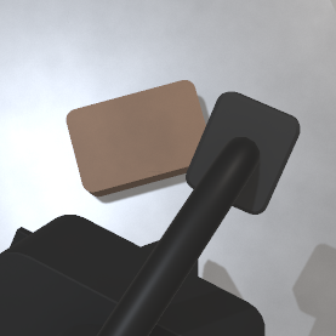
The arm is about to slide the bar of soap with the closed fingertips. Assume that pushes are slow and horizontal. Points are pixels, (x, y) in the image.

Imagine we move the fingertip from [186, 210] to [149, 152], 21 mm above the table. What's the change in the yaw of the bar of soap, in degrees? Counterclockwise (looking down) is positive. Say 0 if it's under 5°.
0
